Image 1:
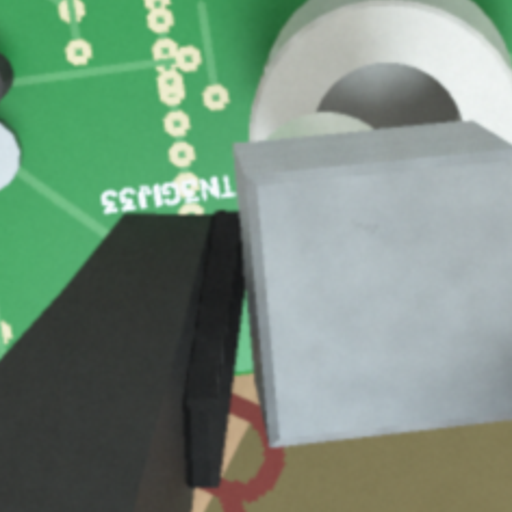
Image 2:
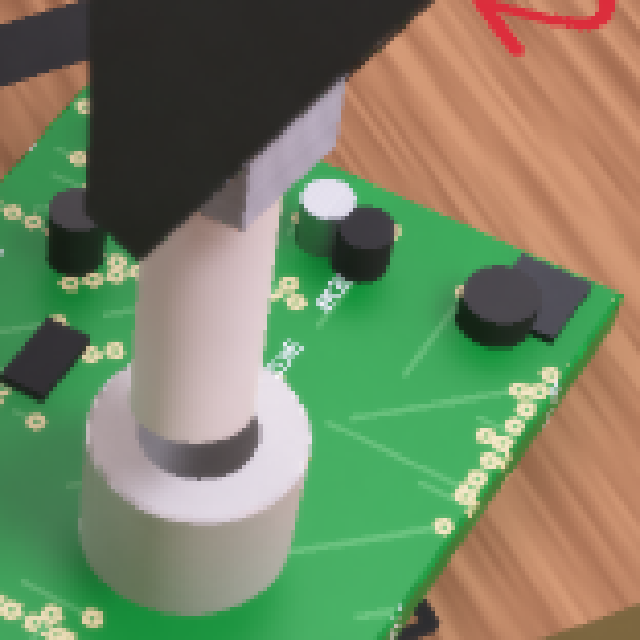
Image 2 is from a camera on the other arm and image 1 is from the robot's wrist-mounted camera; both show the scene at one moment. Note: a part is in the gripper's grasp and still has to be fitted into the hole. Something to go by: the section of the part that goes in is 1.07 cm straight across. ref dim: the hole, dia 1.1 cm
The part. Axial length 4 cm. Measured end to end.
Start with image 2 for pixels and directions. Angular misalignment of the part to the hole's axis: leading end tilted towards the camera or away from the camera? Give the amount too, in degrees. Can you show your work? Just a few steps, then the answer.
If it were straight, the part would be seen about 39° from end-on
It's seen about 49° from end-on
Its tail end leans 49 - 39 = 10° away from the camera, so its leading end points towards the camera
Answer: Towards, 10 degrees

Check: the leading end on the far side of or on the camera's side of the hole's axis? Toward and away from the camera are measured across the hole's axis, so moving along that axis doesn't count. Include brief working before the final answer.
Image 2: leading end at [192, 401], hole at [198, 431]
Image 1: leading end at [324, 191], hole at [388, 137]
Let g be the gap along the axis, d the offset away from image 2's camera, and s the offset to the right in image 2
s ≈ -0.8 mm
In image 2 it looks 2.4 mm out along the axis: 0.63 g + 0.78 d = 2.4
In image 1 it looks 3.8 mm out along the axis: 0.22 g - 0.55 d + 0.8 s = 3.8
Solving: g = 9.2 mm, d = -4.4 mm
Answer: Camera's side

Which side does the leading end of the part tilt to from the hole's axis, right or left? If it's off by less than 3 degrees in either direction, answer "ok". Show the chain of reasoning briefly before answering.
Leading end at [192, 401]
10 mm back along its center line: [201, 309]
If it were straight, that would be at [203, 323]
The difference has a component of 3.6 px left
At about 12.35 px/mm, that's 3.6 / 12.35 = 0.3 mm
Its tail end leans asin(0.3 / 10) = 2° that way, so its leading end points right
Answer: ok

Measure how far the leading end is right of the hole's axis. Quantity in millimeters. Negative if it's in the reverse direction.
-0.8

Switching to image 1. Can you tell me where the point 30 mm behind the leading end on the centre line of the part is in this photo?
[373, 266]

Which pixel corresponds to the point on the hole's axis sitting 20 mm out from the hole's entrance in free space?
[385, 207]

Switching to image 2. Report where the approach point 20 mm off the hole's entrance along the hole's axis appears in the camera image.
[219, 279]

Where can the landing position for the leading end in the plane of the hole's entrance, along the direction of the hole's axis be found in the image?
[183, 468]

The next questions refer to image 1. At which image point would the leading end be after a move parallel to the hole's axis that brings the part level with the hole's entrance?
[329, 159]
